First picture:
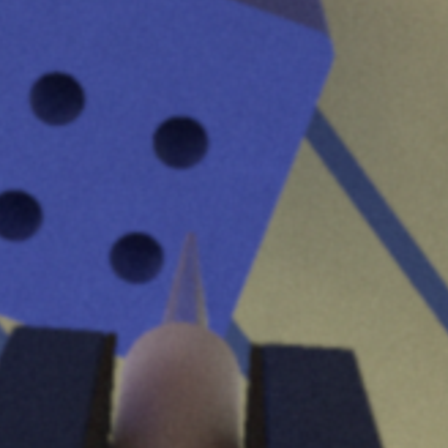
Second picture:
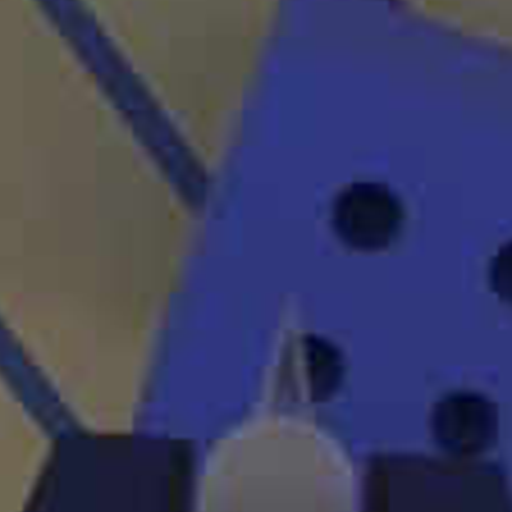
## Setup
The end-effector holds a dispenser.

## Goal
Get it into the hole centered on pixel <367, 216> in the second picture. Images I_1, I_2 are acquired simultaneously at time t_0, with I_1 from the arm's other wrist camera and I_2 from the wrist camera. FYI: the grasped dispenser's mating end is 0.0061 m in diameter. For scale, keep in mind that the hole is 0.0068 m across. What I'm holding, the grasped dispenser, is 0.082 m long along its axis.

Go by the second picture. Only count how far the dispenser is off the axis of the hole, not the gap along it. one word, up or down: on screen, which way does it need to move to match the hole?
up

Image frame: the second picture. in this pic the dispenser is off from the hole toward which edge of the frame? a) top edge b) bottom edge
b

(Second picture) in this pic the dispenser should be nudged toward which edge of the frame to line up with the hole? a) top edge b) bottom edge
a

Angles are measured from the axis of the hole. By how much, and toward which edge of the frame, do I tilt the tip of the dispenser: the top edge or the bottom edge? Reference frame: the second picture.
2° toward the bottom edge

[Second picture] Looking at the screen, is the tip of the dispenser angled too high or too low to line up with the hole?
Too high

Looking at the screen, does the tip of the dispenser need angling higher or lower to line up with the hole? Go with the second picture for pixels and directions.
Lower

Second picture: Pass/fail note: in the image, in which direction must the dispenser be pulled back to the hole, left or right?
Right

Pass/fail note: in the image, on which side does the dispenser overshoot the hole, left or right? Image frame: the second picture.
Left
